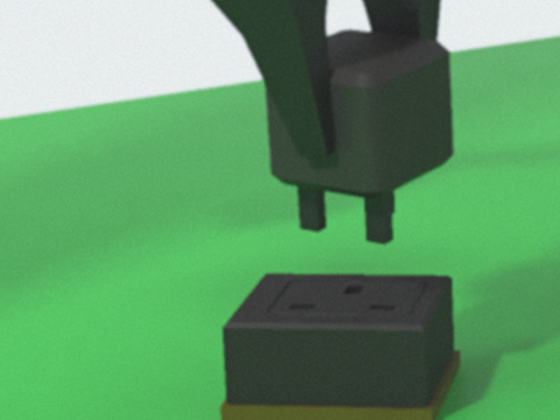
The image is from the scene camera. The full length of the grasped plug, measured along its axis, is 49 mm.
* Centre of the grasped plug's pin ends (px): (366, 224)
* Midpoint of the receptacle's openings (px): (348, 297)
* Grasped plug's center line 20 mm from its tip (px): (362, 155)
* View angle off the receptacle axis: 74°
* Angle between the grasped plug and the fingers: 13°
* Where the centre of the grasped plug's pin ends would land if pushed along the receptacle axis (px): (368, 292)
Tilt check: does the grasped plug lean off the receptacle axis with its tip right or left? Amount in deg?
1° right
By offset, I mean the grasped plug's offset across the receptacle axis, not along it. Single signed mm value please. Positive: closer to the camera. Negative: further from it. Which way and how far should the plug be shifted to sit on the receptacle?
3.6
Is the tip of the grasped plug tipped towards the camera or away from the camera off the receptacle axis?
Away
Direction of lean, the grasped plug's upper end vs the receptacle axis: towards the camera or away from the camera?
Towards
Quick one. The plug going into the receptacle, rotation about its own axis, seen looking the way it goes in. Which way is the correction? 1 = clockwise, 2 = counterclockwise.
2
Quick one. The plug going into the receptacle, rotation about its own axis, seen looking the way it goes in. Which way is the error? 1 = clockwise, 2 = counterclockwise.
1
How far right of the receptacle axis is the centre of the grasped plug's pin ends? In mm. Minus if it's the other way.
5.6
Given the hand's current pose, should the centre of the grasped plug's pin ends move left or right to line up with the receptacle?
Left
